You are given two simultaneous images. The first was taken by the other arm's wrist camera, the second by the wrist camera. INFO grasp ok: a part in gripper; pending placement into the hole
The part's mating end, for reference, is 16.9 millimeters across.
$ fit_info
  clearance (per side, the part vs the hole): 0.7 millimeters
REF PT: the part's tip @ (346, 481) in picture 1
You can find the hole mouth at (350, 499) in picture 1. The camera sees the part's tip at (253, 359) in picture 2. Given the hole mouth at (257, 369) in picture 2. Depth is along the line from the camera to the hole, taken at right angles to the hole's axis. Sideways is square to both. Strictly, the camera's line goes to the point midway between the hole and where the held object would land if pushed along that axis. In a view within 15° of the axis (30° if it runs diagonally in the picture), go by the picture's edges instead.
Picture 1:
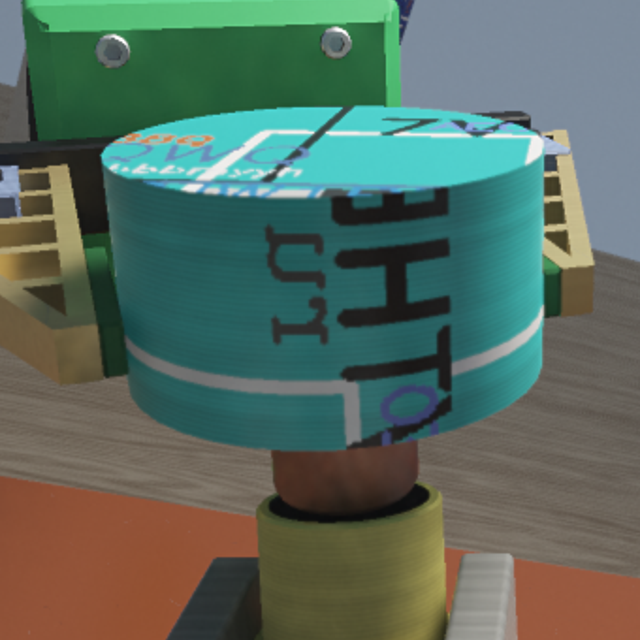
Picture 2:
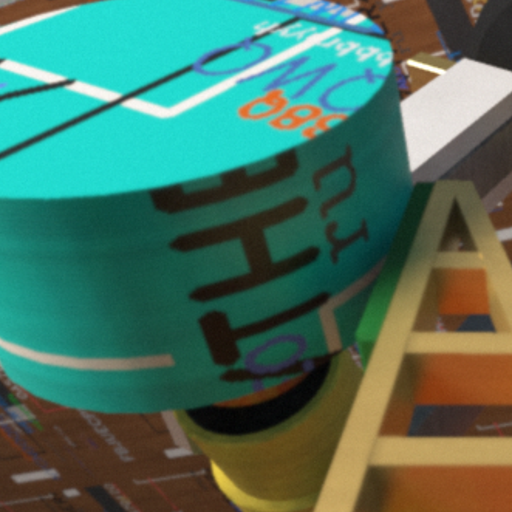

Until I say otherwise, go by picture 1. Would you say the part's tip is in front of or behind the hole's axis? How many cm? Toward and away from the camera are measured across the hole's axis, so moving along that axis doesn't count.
0.0 cm

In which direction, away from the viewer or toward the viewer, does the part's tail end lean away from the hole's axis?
toward

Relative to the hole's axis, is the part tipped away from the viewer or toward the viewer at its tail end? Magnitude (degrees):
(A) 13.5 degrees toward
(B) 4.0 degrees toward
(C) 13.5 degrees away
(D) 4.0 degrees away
A

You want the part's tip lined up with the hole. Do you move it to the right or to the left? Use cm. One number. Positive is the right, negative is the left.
0.0
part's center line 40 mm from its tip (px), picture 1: (329, 146)
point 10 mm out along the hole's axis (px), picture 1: (346, 416)
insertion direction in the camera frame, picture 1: [0.03, 0.99, 0.11]
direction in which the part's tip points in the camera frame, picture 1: [-0.01, 0.94, 0.33]
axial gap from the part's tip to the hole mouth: 0.2 cm
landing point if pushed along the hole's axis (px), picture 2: (260, 368)
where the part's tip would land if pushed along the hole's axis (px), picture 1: (347, 499)
